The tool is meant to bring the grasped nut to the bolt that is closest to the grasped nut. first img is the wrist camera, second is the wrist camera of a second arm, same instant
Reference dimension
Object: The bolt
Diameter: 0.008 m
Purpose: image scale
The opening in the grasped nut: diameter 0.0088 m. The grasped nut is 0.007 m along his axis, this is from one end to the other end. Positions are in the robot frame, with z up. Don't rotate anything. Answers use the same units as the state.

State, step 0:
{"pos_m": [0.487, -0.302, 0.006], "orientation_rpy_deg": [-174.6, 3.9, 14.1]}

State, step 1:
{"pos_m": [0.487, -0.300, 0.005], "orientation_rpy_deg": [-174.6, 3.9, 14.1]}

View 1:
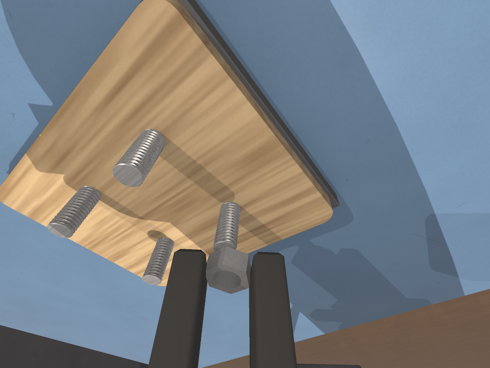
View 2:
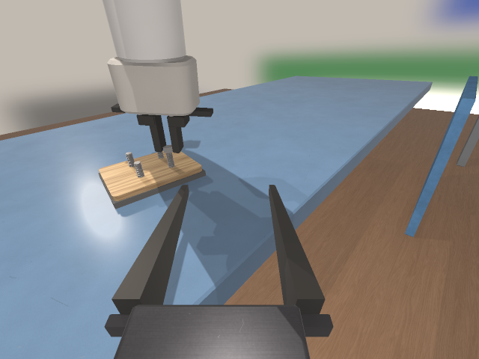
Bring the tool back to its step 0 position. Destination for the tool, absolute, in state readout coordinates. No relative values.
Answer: [0.487, -0.302, 0.006]
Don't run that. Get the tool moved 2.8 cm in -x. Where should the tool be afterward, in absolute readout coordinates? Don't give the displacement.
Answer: [0.459, -0.300, 0.005]
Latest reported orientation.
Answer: [-174.6, 3.9, 14.1]
